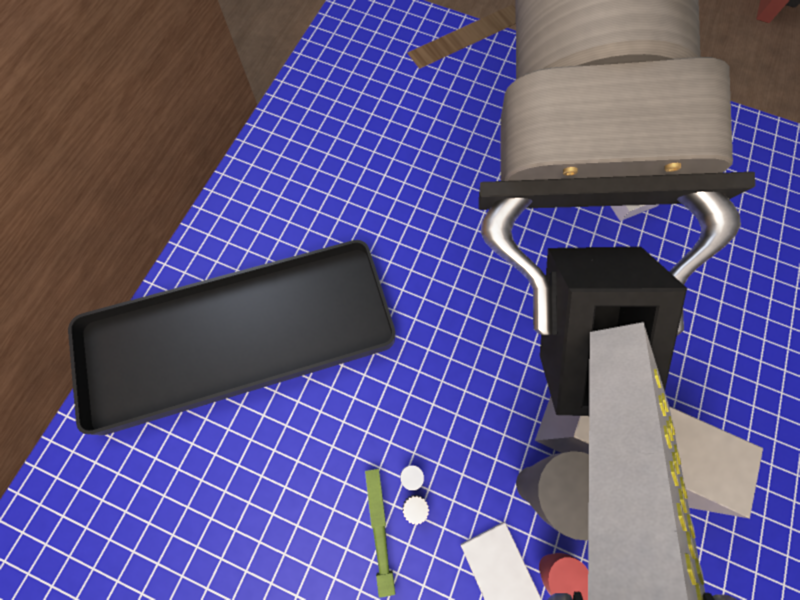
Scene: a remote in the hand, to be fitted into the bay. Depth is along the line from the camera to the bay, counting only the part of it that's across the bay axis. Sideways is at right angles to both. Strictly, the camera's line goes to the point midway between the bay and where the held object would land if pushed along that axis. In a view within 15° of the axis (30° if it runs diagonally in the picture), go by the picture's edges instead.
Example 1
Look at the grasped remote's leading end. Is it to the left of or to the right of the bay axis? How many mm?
1.8 mm right

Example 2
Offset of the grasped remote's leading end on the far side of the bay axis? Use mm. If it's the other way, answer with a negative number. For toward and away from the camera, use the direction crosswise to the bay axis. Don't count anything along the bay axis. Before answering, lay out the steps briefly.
Tip at (630, 372), bay at (618, 360)
Gap along the axis ≈ 3.3 mm
Pushed straight in, it lands at (627, 367)
Its miss has a component of 10.3 px to the far side
Scale that way ≈ 2.35 px/mm
Offset = 10.3 / 2.35 = 4.4 mm
Answer: +4.4

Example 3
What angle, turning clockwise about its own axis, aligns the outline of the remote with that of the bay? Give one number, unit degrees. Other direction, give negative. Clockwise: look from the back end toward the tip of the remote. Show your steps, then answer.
Across its tip, its midline runs from (605, 375) to (657, 368)
Matched to the bay, that would run from (605, 368) to (657, 376)
So it's rolled about 22° counterclockwise
Answer: +22

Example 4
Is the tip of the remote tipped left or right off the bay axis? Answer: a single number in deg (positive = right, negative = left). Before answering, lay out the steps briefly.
Tip at (630, 372)
50 mm back along its center line: (643, 491)
If it were straight, that would be at (694, 481)
The difference has a component of 50.5 px left
At about 4.05 px/mm, that's 50.5 / 4.05 = 12.5 mm
Its back end leans asin(12.5 / 50) = 14° that way, so its tip points right
Answer: +14

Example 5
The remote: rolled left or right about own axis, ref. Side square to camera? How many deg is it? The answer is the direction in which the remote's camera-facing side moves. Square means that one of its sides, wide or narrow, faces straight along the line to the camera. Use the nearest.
9 degrees left
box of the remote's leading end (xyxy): [589, 322, 670, 415]
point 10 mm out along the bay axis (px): (626, 376)
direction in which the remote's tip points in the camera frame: [0.33, -0.52, 0.79]
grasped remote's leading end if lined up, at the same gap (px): (620, 365)
